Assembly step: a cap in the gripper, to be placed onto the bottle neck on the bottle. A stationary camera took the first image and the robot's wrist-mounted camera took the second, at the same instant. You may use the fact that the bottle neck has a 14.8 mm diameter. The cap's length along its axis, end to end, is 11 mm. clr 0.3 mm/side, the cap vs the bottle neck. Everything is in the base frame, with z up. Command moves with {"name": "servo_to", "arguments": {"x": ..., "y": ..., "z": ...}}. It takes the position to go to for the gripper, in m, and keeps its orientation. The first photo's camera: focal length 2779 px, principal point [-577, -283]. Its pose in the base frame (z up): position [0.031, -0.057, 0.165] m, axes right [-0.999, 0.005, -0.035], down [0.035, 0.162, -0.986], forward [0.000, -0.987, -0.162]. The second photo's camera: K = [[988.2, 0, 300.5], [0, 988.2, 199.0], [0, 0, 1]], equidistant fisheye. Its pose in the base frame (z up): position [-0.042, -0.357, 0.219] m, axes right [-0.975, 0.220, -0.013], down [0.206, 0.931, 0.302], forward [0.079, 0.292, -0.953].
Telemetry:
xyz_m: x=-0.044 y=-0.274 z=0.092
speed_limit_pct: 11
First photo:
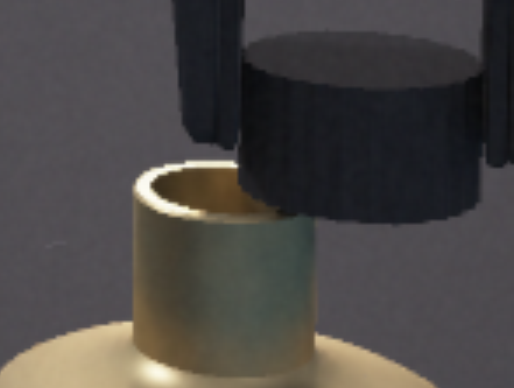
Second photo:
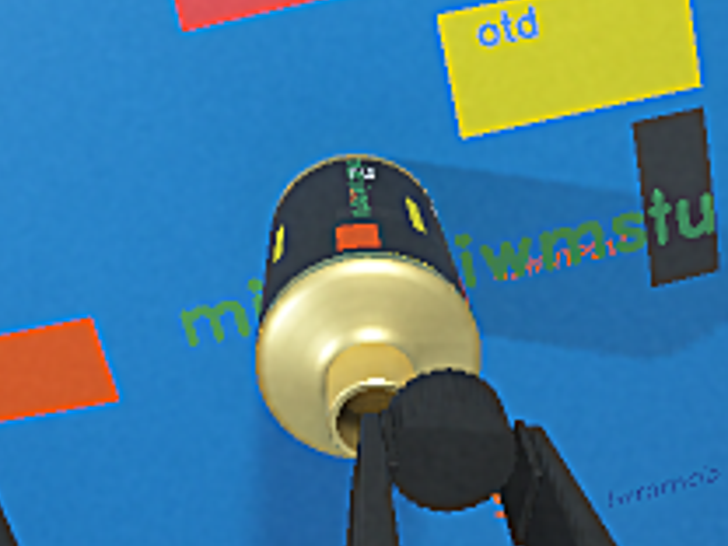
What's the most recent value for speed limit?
11%

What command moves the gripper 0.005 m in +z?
{"name": "servo_to", "arguments": {"x": -0.044, "y": -0.274, "z": 0.097}}
